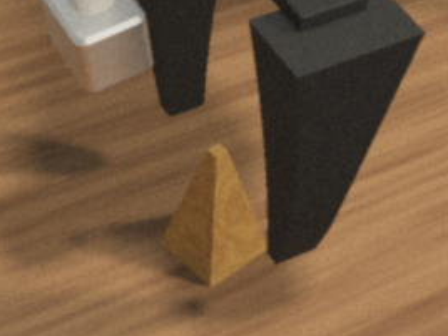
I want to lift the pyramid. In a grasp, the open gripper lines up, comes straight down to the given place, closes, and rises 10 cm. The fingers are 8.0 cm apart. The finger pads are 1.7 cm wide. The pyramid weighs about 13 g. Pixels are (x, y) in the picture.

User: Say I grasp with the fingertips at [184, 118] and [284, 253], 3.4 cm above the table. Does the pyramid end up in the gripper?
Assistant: Yes.
